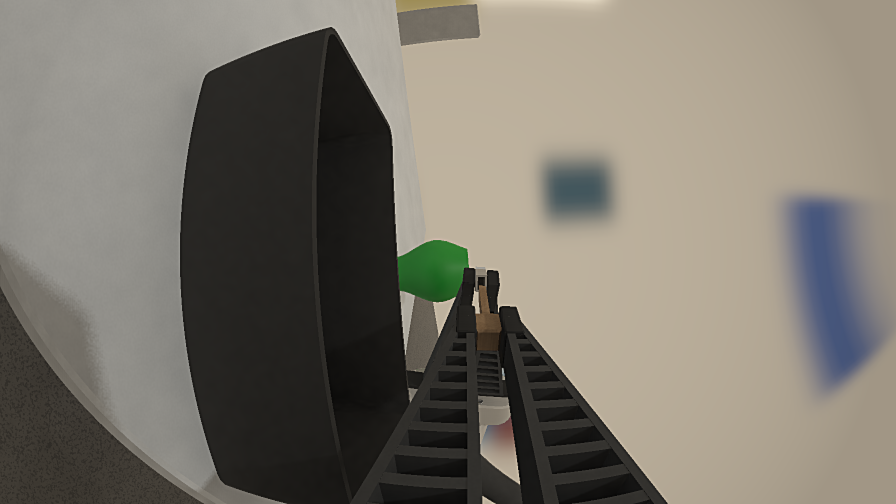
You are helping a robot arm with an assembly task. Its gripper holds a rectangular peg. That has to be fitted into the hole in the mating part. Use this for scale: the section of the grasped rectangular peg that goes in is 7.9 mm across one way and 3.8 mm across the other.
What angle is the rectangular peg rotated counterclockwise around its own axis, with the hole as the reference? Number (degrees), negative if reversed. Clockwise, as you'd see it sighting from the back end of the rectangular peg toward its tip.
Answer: 0

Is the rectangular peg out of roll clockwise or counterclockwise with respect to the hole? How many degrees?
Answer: 0°

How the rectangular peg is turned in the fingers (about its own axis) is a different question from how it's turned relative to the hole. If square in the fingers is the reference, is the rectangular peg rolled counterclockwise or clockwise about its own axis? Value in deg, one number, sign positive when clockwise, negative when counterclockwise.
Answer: 0

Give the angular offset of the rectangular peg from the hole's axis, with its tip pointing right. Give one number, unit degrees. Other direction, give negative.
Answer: -2

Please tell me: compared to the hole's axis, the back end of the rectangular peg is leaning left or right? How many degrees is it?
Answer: 2° right

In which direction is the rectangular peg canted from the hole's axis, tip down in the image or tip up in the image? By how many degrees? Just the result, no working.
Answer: 12° up

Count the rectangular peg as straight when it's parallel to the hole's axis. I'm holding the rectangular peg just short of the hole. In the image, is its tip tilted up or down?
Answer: Up

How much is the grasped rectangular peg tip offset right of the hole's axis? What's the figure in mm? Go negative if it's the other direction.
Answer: -0.2

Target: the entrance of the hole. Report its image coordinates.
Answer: (481,283)

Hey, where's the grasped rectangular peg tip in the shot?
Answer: (481,292)

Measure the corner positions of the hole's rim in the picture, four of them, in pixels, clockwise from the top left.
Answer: (477,276), (485,277), (484,290), (477,290)

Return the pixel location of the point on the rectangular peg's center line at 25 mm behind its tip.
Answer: (484,312)

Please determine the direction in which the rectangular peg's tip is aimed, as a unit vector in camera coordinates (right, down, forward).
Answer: [0.04, -0.30, 0.95]

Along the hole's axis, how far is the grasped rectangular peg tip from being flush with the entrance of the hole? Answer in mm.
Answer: Unclear when looking along the axis: roughly 9 to 31 mm. A side view would settle it.

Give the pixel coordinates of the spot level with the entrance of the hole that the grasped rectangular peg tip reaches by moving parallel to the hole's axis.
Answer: (480,283)

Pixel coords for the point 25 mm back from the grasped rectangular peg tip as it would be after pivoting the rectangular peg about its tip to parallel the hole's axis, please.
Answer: (483,302)
